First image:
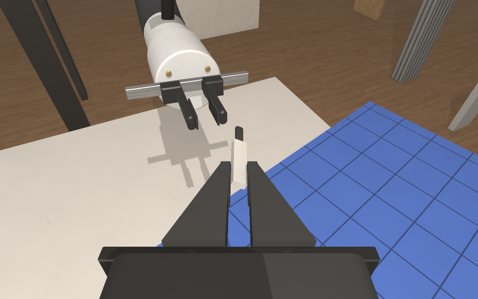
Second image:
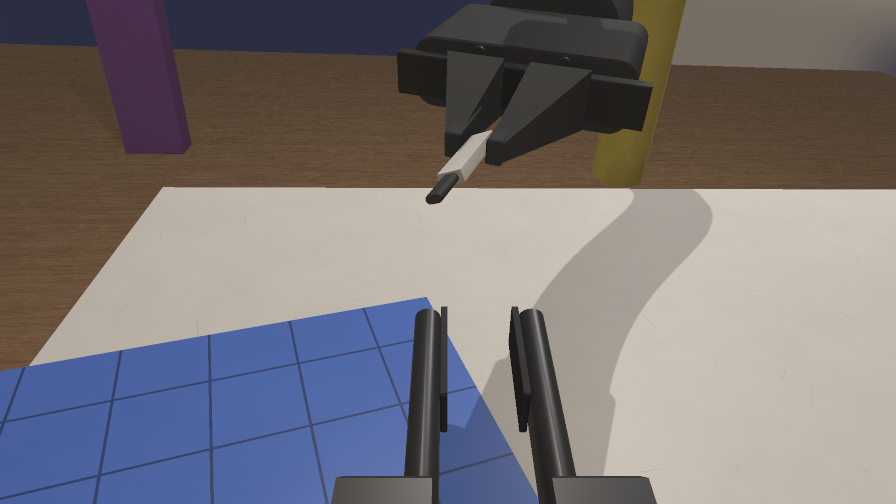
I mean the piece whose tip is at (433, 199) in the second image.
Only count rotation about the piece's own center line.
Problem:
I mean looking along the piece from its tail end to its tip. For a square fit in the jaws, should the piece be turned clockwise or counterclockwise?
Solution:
counterclockwise
